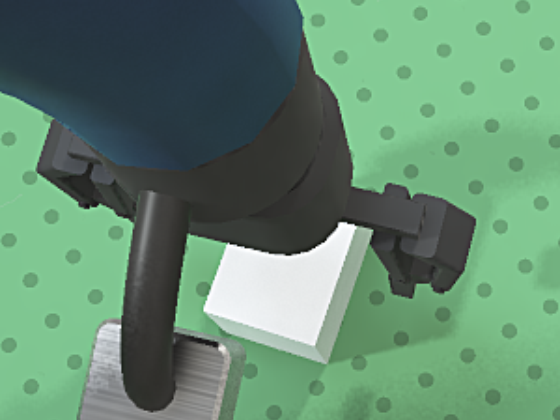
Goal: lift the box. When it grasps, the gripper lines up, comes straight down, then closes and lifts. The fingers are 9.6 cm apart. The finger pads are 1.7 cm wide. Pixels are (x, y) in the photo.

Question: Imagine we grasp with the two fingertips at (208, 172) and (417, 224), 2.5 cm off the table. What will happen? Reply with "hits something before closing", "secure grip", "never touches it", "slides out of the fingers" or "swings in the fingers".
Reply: secure grip
